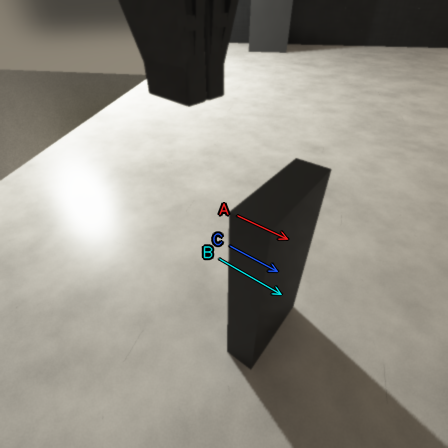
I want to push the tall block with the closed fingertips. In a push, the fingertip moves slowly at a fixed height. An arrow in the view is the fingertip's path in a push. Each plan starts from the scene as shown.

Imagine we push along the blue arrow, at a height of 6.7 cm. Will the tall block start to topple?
Yes.

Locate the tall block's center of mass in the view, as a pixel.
(271, 274)

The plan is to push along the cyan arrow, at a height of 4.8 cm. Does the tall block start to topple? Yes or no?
Yes
